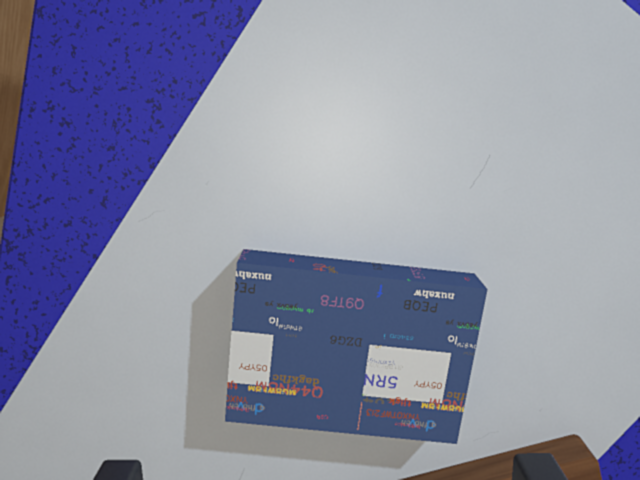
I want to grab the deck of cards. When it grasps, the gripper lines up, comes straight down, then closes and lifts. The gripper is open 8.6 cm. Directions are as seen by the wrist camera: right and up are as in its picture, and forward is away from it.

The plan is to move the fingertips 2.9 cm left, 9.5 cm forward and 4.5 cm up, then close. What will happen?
A finger hits the deck of cards on the way in.

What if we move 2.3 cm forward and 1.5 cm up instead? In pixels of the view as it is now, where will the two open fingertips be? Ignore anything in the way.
(169, 389) and (483, 384)

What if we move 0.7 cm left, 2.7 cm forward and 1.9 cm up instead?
(148, 370) and (453, 365)
